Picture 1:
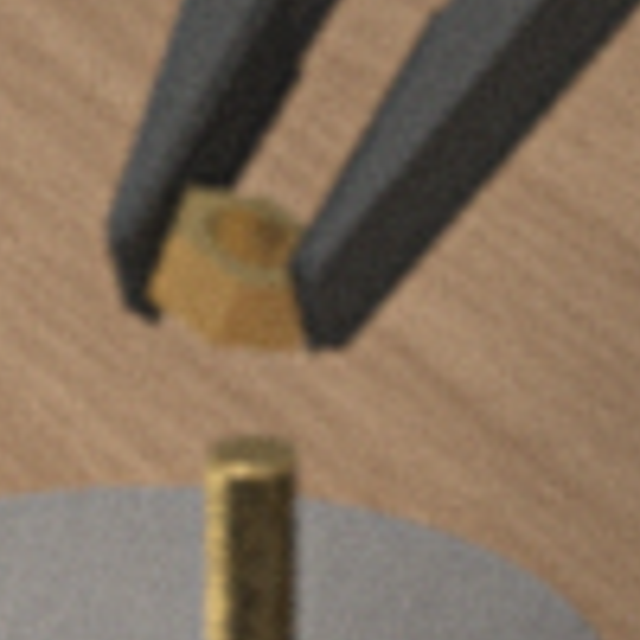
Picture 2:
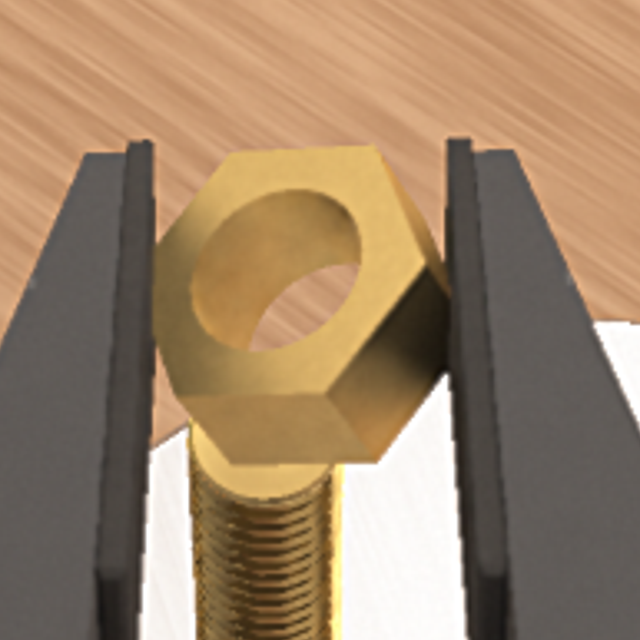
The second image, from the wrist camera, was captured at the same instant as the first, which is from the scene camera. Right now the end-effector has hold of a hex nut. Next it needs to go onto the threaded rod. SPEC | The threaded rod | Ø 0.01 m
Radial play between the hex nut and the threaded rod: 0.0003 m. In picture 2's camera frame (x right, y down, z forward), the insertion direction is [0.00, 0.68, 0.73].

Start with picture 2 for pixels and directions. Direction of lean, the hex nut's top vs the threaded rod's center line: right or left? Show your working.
Lower end at (331, 342)
10 mm back along its center line: (266, 255)
If it were straight, that would be at (331, 248)
The difference has a component of 65.9 px left
At about 17.63 px/mm, that's 65.9 / 17.63 = 3.7 mm
Its top leans asin(3.7 / 10) = 22° that way, so its lower end points right
Answer: left
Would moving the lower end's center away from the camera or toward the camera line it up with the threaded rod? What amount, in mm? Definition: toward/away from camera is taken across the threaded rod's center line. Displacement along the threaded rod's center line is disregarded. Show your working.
Picture 2: lower end at (331, 342), threaded rod at (265, 433)
Picture 1: lower end at (227, 305), threaded rod at (252, 452)
Let g be the gap along the axis, d the offset away from picture 2's camera, and s the offset to the right in picture 2
s ≈ 4.0 mm
In picture 2 it looks 5.1 mm out along the axis: 0.51 g + 0.86 d - 0.01 s = 5.1
In picture 1 it looks 15.1 mm out along the axis: 0.91 g - 0.36 d + 0.18 s = 15.1
Solving: g = 14.7 mm, d = -2.7 mm
Answer: 2.7 mm away
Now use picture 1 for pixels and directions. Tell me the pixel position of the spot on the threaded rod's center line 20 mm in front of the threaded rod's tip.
(251, 272)
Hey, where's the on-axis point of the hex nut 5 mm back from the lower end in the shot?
(243, 266)
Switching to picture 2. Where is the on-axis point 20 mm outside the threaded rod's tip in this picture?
(261, 254)
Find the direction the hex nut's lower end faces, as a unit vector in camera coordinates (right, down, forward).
[0.37, 0.63, 0.68]
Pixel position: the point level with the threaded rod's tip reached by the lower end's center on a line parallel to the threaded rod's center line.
(330, 471)
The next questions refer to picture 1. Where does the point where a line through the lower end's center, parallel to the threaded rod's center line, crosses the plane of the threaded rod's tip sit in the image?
(228, 435)
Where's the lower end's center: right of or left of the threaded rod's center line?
left
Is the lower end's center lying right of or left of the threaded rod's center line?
left
